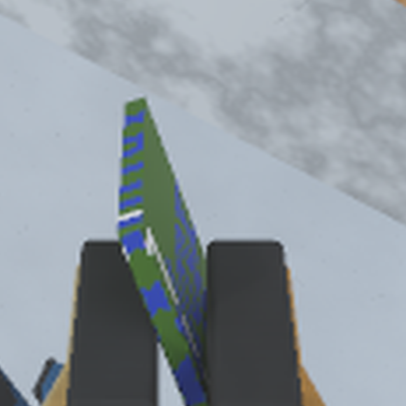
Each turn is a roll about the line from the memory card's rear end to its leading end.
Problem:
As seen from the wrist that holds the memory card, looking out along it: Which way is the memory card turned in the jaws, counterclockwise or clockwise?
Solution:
counterclockwise
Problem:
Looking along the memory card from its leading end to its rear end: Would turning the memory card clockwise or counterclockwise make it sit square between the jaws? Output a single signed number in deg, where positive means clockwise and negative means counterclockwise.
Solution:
-19
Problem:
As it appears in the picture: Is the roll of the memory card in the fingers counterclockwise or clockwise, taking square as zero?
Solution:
counterclockwise
